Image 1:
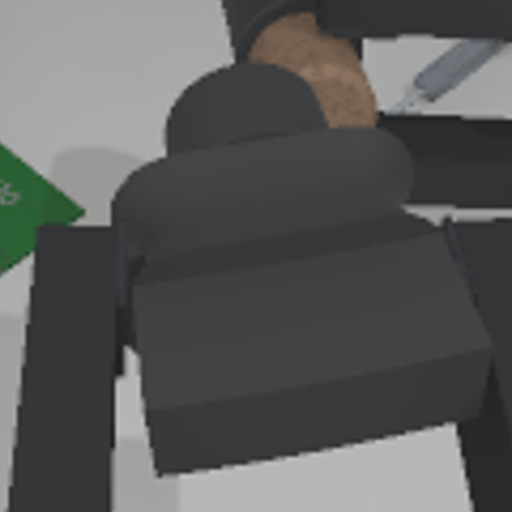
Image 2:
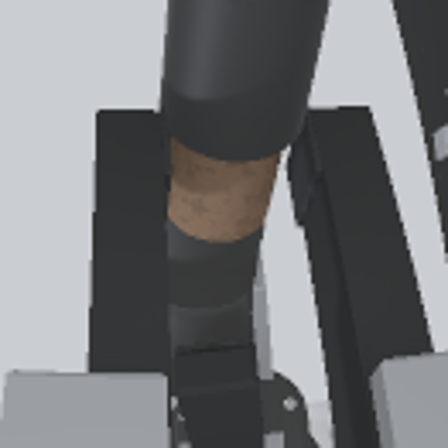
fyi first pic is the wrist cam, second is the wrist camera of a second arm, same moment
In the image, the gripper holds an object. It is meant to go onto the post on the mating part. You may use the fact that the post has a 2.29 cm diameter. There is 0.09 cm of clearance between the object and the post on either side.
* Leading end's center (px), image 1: (243, 129)
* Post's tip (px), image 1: (321, 123)
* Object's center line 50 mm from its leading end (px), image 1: (298, 326)
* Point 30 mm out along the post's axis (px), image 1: (350, 213)
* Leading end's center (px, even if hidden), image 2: (206, 166)
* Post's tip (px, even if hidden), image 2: (215, 206)
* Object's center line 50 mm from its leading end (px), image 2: (203, 298)
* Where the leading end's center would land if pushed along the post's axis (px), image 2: (207, 156)
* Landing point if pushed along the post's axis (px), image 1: (242, 120)
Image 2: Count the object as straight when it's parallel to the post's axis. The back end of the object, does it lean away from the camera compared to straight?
No
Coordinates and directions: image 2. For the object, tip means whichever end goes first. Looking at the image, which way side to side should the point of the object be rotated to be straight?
Right
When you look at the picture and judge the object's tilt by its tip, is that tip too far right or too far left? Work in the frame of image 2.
The tip is too far left.
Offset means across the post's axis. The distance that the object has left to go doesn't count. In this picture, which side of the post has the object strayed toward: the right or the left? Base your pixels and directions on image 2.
It has strayed toward the left.
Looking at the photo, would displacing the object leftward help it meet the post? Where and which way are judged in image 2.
No
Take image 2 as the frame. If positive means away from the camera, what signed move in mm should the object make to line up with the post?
-15.0 mm
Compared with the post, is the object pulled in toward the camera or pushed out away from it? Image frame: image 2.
Pushed out
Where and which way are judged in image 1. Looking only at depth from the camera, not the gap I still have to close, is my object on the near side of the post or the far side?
It's on the near side.
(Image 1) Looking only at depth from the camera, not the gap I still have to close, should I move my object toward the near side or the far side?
Toward the far side.
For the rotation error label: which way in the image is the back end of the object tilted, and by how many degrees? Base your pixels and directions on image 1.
Right, 2.8°
